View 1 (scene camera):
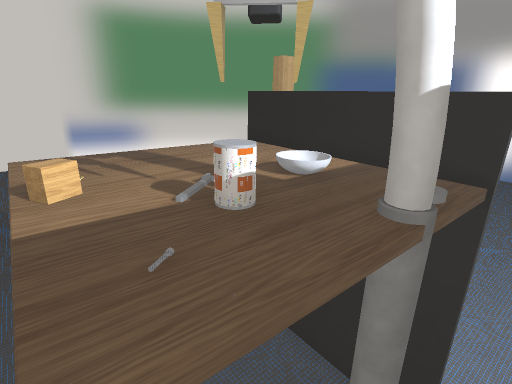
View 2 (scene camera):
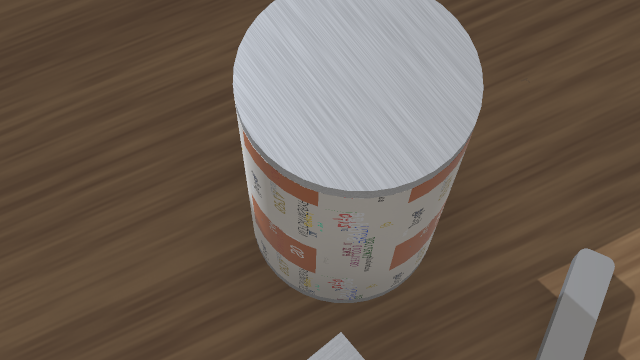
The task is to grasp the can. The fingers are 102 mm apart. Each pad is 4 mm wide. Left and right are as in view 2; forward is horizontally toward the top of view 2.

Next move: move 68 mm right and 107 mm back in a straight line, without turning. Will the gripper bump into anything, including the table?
No
